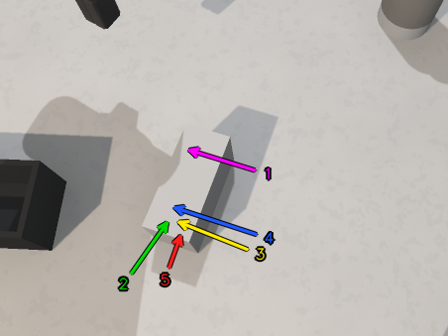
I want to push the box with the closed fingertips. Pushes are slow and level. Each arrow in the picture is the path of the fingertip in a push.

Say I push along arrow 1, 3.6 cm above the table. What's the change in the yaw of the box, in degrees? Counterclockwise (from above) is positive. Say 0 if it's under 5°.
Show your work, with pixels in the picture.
The push goes from [254, 170] to [189, 150].
In the picture, it goes mostly left.
The center of mass is at [192, 189]. Projected to the push's height, it's at [189, 183].
The push's line passes above the center of mass.
Pushing left, above the center of mass, turns it counterclockwise.
Answer: 43
